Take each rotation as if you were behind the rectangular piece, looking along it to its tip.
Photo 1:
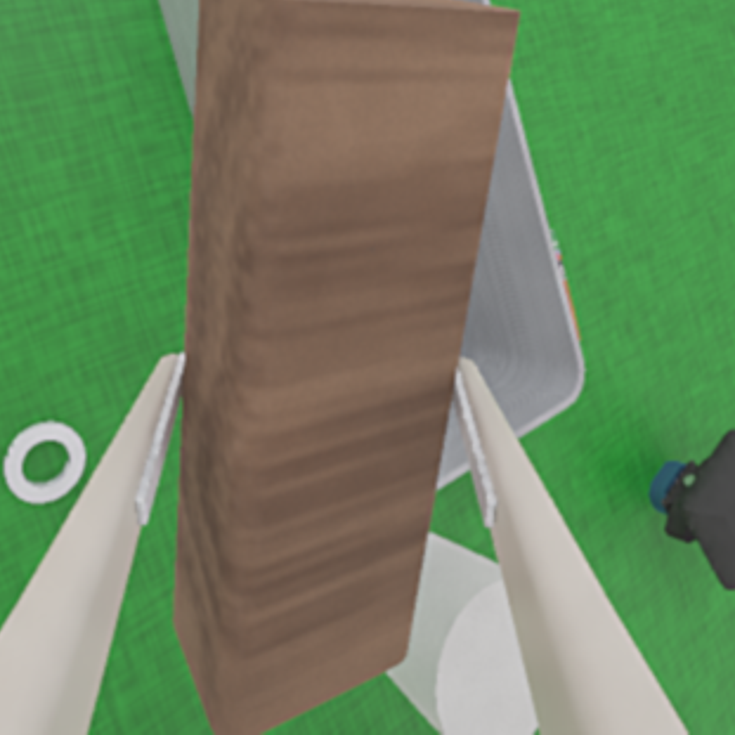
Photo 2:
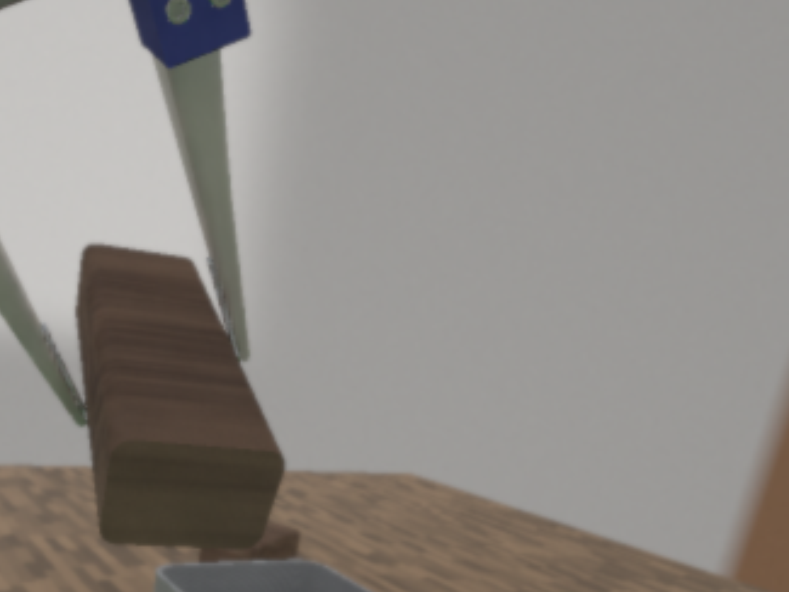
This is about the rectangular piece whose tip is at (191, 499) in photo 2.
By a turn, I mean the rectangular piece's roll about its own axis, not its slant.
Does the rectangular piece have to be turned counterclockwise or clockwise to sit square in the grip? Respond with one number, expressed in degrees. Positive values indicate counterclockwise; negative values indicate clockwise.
-28
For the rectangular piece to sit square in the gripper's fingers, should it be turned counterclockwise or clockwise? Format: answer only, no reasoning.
Clockwise
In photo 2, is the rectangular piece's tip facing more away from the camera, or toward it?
Toward
